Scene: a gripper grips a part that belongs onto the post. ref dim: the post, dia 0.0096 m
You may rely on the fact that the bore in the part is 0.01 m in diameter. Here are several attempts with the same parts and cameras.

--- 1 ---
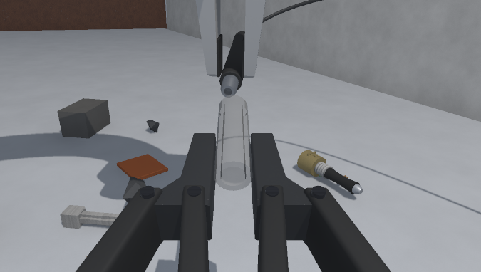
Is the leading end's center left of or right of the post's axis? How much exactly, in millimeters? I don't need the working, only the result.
4.9 mm right

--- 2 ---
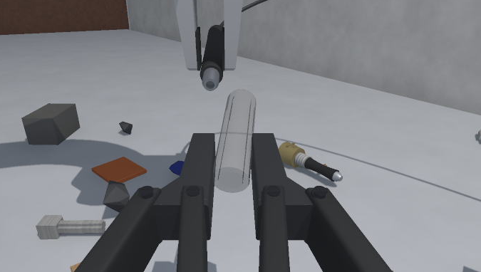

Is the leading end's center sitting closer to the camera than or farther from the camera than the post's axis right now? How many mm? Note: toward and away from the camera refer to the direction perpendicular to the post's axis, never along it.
0.3 mm farther

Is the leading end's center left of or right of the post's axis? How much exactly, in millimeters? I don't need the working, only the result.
17.3 mm right

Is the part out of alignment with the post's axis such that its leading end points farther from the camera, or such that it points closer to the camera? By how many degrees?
7° closer

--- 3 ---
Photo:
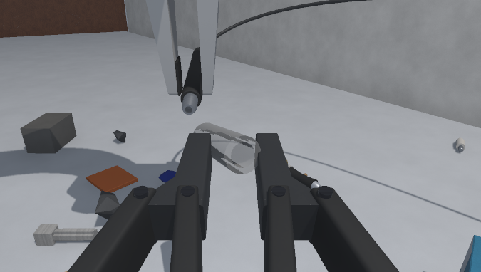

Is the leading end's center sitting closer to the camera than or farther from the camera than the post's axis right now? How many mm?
4.0 mm closer

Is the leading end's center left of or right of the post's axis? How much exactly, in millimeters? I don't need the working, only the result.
12.7 mm right

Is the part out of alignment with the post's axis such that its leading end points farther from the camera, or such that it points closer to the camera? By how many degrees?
30° farther

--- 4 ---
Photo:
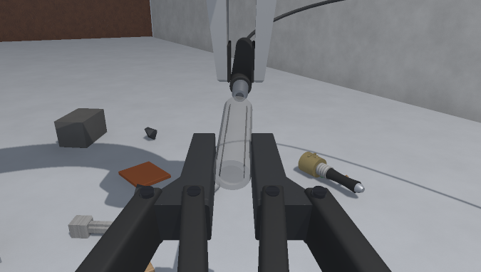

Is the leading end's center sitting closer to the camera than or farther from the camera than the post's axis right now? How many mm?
2.5 mm closer

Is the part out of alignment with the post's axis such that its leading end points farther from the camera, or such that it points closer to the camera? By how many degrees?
0°
